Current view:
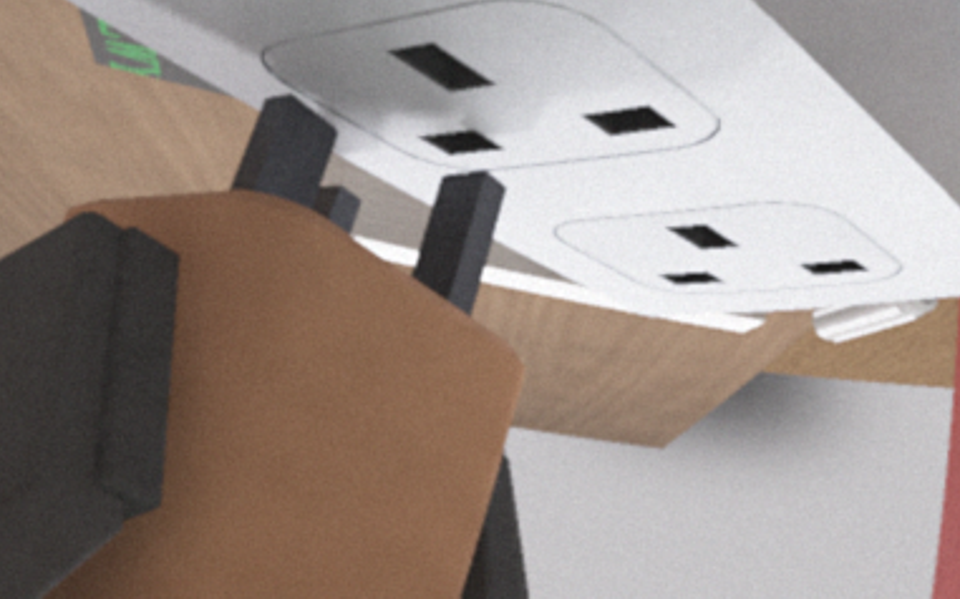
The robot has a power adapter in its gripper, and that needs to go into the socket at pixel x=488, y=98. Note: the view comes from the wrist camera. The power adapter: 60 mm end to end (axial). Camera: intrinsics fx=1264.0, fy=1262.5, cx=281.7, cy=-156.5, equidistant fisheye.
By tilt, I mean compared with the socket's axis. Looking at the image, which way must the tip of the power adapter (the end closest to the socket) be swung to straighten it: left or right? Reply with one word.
left

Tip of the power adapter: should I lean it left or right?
Left.

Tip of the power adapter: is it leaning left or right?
Right.

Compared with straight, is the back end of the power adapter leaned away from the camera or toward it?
Toward the camera

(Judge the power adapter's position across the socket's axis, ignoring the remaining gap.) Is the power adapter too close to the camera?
No.

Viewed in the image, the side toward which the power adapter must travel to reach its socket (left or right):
Right
